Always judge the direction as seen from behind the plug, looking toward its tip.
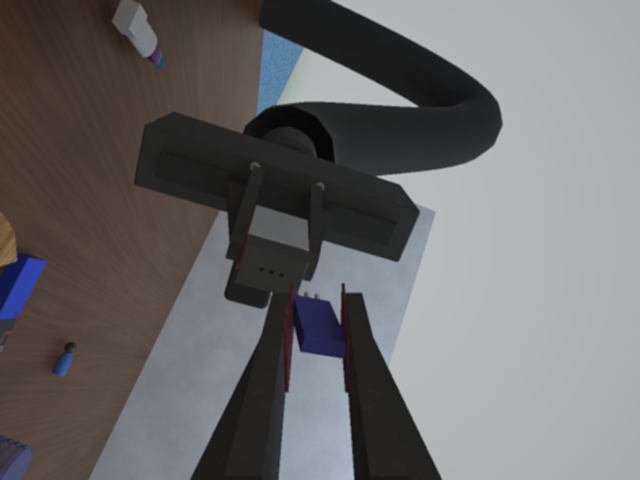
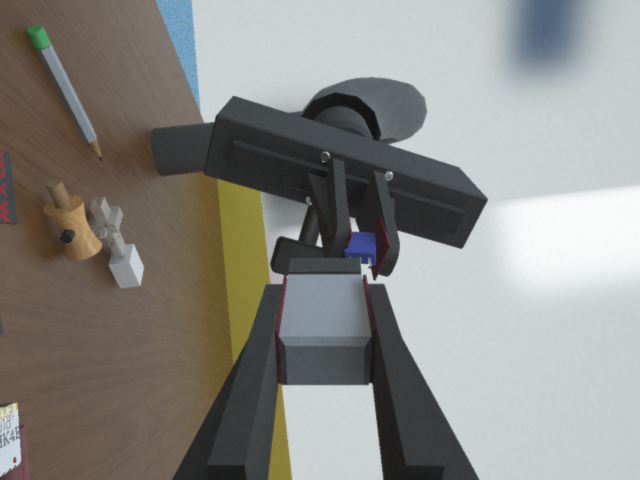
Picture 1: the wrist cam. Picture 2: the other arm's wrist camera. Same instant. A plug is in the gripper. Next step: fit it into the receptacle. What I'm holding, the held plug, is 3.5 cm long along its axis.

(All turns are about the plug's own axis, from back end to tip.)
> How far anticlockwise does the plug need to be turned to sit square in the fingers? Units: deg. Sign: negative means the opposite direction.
+15
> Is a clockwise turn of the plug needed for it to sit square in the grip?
no
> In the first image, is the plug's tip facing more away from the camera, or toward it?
away
